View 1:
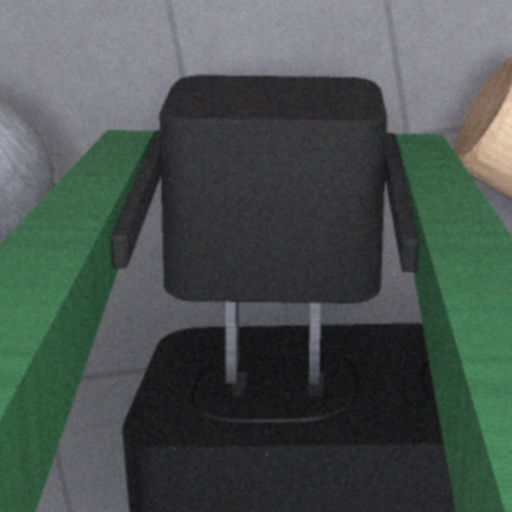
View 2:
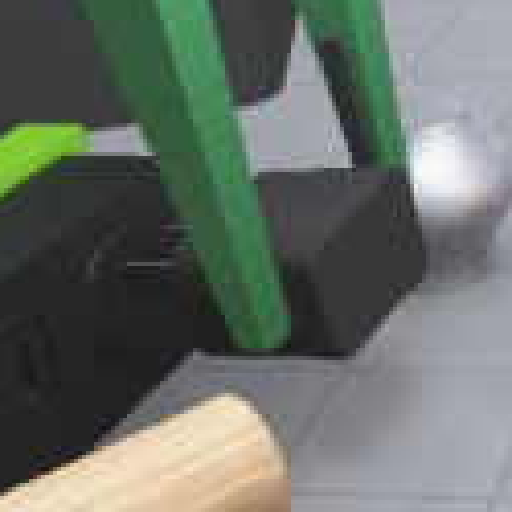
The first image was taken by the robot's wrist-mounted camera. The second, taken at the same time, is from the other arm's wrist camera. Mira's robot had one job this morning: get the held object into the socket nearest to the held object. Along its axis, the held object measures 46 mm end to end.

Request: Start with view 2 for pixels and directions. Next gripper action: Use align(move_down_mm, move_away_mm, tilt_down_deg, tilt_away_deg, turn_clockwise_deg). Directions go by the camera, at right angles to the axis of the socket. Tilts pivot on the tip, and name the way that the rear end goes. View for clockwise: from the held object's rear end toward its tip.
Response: align(4.0, 2.5, 2, 6, 3)
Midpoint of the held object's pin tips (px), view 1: (273, 373)
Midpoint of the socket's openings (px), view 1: (275, 384)
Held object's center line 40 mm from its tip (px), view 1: (274, 132)
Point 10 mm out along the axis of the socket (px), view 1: (272, 326)
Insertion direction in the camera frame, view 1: [0.05, 0.99, 0.16]
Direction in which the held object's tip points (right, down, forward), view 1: [-0.01, 0.97, 0.25]
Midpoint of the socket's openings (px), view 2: (134, 284)
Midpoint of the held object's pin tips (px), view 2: (150, 262)
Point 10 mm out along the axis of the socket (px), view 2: (183, 287)
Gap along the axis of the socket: 4.5 mm
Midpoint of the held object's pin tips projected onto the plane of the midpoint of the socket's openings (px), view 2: (128, 261)
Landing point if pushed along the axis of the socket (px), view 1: (274, 399)
